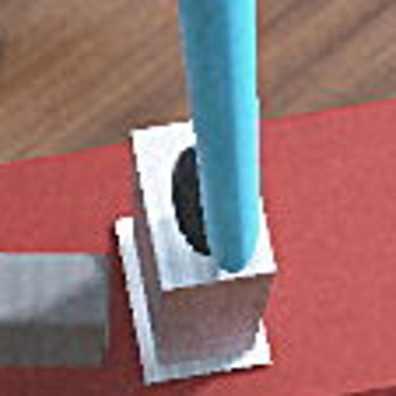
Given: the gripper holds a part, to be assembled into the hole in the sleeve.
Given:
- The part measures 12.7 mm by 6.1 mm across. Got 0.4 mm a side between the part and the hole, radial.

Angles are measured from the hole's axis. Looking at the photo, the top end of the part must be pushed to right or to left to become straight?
right

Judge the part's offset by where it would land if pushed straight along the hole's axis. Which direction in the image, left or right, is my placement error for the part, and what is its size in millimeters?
Right, 3.6 mm

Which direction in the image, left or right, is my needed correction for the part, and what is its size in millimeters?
Left, 3.6 mm

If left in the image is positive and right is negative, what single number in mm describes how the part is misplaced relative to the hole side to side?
-3.6 mm

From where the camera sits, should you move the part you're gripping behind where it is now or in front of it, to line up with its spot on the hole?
Behind

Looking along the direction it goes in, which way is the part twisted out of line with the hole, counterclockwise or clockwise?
It's twisted 10.7° clockwise out of line.

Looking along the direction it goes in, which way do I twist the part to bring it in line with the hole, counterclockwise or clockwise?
Twist it 10.7° counterclockwise.
